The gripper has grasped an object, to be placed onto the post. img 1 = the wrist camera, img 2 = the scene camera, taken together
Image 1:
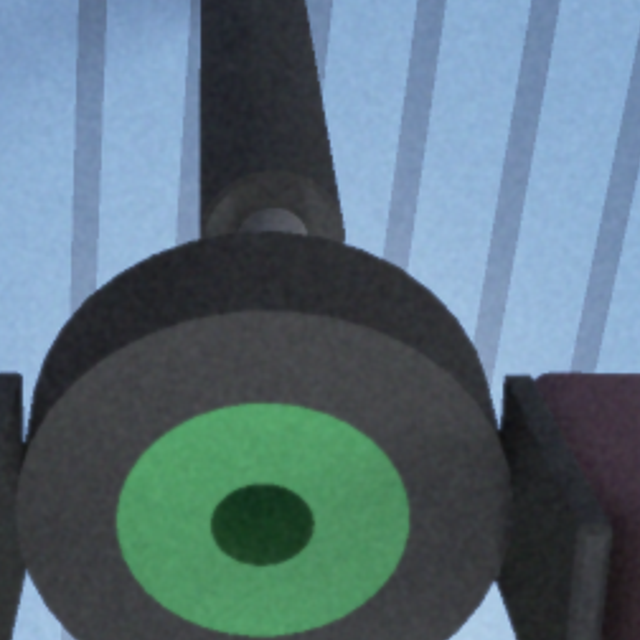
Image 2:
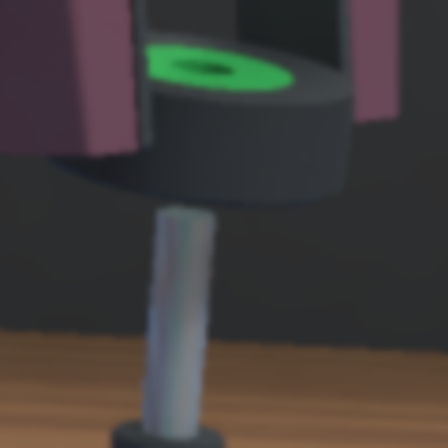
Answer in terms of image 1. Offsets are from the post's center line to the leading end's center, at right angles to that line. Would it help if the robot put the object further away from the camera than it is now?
No

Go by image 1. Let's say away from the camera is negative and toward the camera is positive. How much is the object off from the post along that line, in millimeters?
-1.6 mm

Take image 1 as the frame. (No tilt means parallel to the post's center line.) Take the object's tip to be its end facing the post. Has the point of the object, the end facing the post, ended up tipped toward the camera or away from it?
Toward the camera

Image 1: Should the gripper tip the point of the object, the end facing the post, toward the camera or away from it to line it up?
Away from it
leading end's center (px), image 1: [258, 431]
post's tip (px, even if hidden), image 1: [283, 377]
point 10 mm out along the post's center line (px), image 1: [288, 438]
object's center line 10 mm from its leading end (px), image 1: [261, 503]
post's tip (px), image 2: [186, 213]
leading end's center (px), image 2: [190, 169]
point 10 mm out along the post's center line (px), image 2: [192, 134]
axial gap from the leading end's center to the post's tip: 6.1 mm
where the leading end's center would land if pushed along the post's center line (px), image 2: [186, 218]
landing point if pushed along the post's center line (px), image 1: [256, 395]

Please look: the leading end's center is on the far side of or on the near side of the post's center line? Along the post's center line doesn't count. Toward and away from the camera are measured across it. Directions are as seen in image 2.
near side

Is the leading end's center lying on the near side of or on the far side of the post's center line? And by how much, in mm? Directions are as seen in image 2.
2.8 mm to the near side
